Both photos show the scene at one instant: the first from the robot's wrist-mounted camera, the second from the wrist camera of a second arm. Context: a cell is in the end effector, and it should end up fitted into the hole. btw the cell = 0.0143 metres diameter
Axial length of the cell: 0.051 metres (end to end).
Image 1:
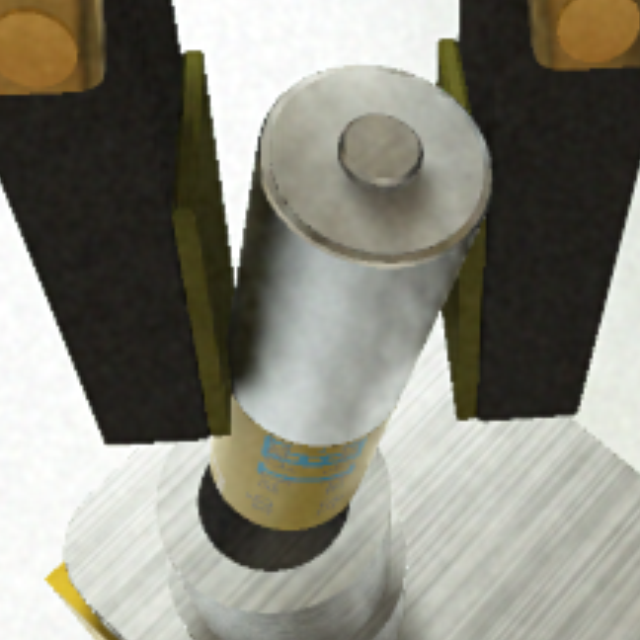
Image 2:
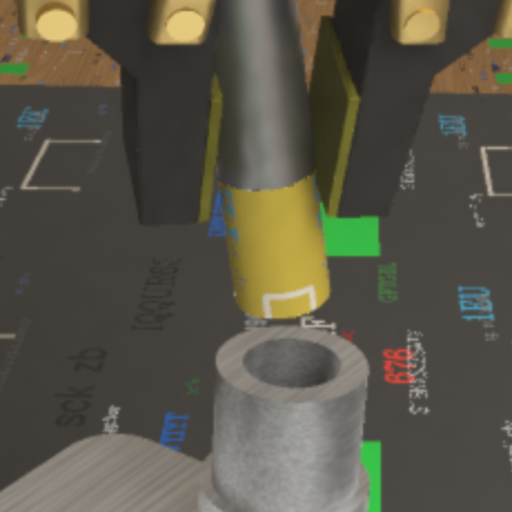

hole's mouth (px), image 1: (274, 497)
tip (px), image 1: (287, 457)
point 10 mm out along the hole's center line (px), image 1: (266, 462)
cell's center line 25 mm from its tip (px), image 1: (322, 341)
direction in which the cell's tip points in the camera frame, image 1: [-0.21, 0.43, 0.88]
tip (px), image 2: (283, 296)
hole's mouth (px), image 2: (292, 362)
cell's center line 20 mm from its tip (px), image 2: (267, 177)
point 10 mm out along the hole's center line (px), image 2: (296, 306)
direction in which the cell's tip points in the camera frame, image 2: [0.05, 0.84, 0.53]
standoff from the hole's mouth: 1.16 cm
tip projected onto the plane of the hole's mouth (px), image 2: (279, 362)
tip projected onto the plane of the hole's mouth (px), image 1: (294, 497)
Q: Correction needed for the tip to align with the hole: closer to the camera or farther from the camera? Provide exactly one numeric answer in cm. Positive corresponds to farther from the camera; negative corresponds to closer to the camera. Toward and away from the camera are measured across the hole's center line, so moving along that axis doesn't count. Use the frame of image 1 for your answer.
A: 0.05
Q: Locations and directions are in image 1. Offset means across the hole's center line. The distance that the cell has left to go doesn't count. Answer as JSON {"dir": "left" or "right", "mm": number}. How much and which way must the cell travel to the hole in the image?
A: {"dir": "left", "mm": 2.0}
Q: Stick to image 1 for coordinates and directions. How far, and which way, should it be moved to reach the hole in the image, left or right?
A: 2.0 mm left
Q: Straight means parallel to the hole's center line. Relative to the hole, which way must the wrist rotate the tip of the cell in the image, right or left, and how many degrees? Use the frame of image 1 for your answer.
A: Right, 10 degrees
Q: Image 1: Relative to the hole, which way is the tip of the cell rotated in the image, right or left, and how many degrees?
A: Left, 10 degrees
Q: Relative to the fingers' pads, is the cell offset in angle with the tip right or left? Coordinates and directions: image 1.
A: left
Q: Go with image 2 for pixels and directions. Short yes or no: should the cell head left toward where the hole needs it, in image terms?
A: No
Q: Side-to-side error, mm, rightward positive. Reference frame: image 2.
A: -2.0 mm
